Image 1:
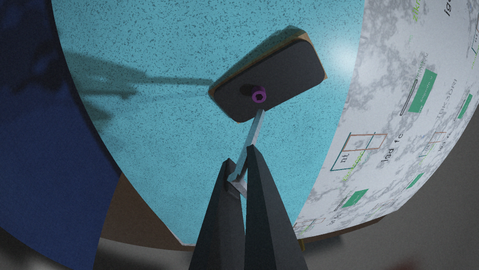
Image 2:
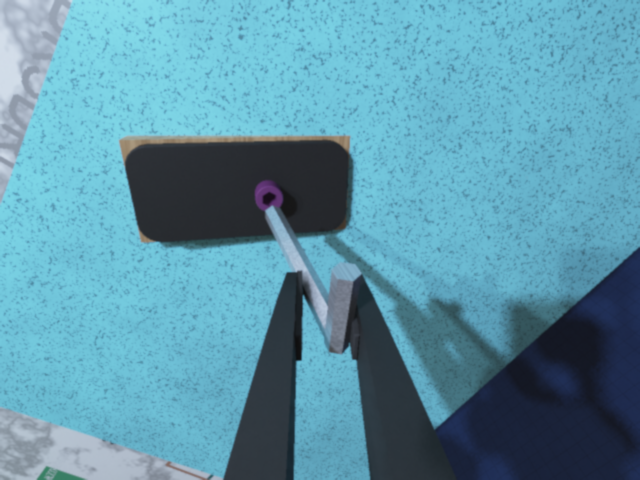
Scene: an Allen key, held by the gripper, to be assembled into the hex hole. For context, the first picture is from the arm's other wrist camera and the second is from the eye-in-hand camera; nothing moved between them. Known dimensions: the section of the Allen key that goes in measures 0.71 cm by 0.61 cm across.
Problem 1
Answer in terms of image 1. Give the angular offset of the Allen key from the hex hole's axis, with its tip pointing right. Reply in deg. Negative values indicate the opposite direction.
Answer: +14
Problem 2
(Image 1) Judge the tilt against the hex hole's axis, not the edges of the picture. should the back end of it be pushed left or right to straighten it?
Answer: right
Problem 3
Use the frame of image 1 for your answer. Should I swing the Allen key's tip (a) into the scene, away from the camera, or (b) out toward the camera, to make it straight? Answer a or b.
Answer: b
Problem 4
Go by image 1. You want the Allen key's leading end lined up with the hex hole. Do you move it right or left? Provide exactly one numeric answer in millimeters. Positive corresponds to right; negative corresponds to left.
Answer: -0.6
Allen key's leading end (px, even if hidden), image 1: (261, 112)
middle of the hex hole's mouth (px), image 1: (258, 97)
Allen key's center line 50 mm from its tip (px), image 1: (244, 159)
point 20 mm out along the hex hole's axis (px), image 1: (260, 111)
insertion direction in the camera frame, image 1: [0.03, -0.70, 0.72]
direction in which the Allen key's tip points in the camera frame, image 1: [0.29, -0.64, 0.71]
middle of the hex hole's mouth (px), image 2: (269, 199)
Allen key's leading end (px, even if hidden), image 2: (272, 212)
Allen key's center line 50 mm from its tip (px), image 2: (316, 296)
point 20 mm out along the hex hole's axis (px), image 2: (272, 215)
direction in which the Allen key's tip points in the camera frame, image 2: [-0.36, -0.56, 0.75]
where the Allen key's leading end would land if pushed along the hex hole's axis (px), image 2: (269, 196)
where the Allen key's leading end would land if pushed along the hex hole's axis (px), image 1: (259, 98)
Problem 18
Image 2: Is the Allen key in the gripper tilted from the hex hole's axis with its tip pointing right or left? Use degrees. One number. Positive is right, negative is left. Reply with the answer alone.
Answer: -9
